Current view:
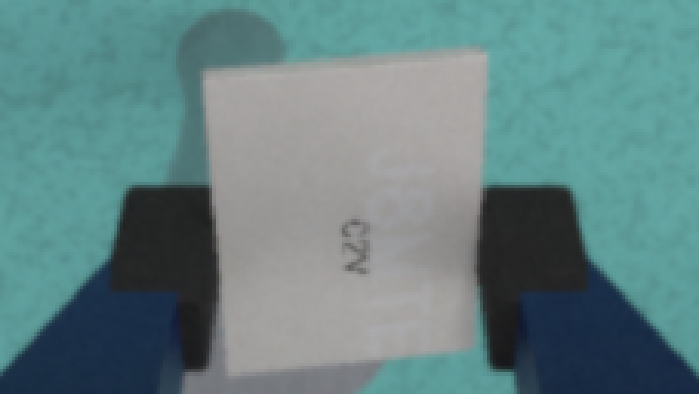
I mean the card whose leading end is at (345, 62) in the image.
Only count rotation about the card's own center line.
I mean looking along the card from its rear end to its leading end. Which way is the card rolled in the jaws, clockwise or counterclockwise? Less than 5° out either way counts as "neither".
Clockwise
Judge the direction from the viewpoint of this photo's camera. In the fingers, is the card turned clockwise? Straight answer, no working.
No
